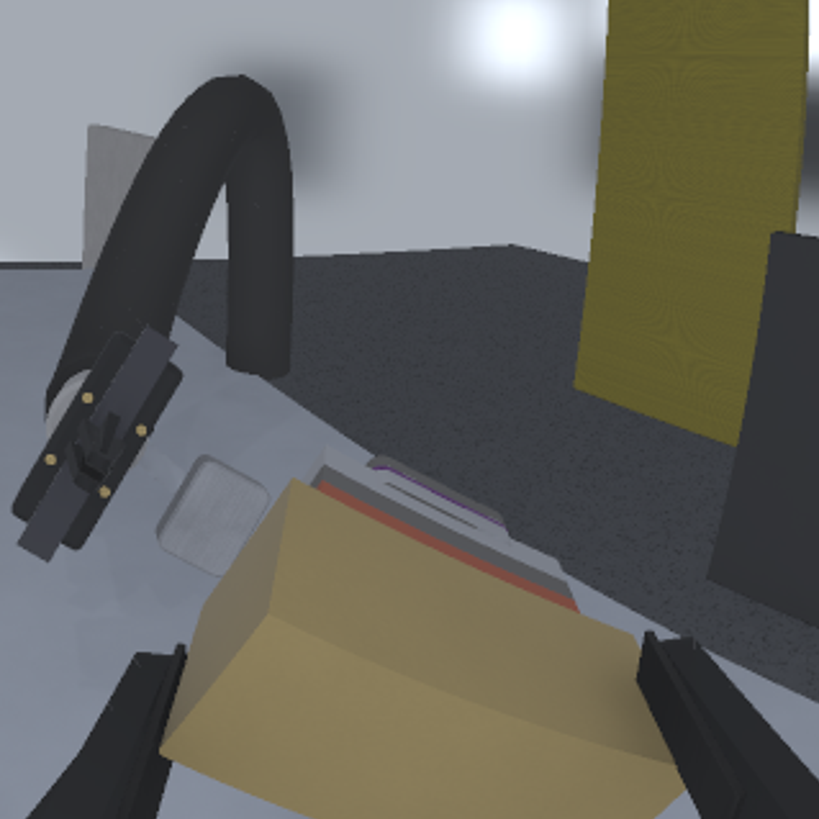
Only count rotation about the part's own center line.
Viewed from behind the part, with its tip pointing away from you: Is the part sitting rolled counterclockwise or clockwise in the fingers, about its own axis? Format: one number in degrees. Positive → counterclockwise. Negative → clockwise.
-31
